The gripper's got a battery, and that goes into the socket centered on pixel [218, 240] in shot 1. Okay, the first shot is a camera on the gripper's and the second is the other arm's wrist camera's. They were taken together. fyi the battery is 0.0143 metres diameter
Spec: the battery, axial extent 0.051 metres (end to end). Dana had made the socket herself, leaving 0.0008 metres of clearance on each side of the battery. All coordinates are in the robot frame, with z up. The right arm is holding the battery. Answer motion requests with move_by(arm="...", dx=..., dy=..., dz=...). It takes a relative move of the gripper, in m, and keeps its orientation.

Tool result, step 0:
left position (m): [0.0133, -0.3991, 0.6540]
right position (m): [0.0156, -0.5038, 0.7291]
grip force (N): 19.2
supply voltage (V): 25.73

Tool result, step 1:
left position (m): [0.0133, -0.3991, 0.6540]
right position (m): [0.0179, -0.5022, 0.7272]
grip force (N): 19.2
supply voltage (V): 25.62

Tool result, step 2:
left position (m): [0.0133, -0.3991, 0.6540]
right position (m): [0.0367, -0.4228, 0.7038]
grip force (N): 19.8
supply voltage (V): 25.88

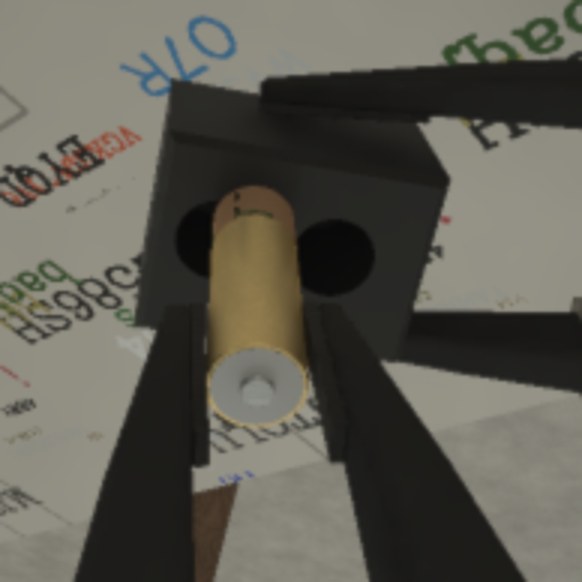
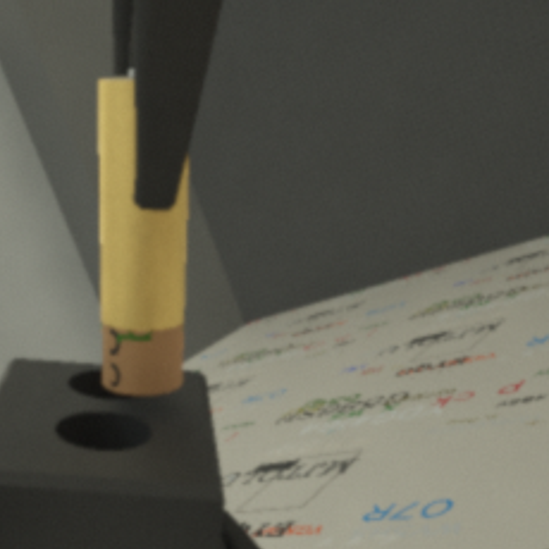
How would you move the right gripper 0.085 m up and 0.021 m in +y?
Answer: move_by(arm="right", dx=0.0000, dy=0.0210, dz=0.0850)
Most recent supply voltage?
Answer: 25.88 V
